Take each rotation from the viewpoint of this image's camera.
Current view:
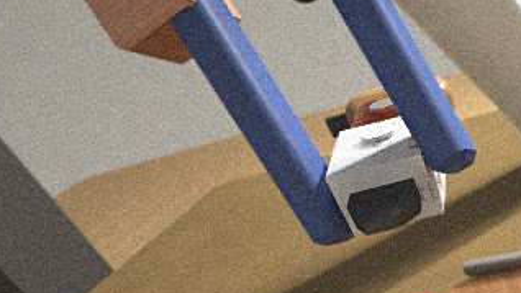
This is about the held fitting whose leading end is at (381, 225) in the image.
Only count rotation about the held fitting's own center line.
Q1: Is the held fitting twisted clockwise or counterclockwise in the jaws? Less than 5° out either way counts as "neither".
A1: Clockwise
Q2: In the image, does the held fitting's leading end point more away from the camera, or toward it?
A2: Toward
